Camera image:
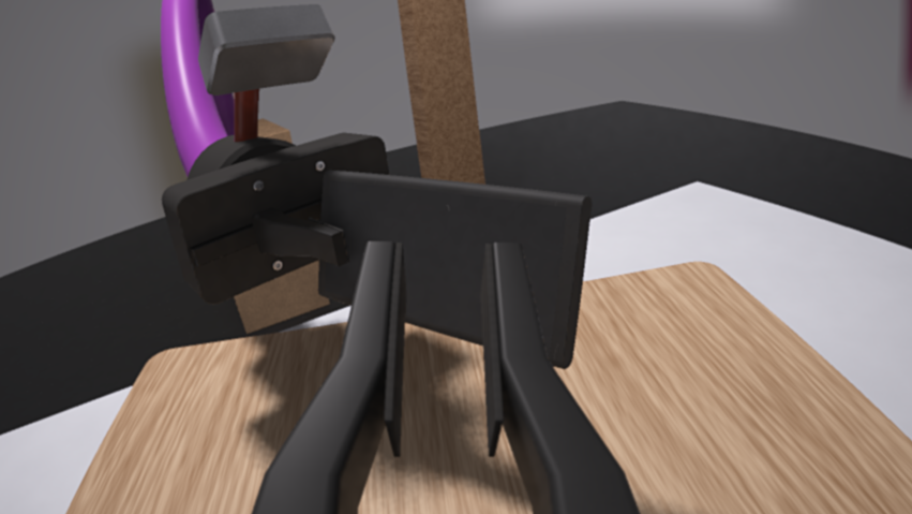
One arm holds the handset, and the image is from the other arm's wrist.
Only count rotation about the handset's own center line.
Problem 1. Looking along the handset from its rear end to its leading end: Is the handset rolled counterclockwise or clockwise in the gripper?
counterclockwise
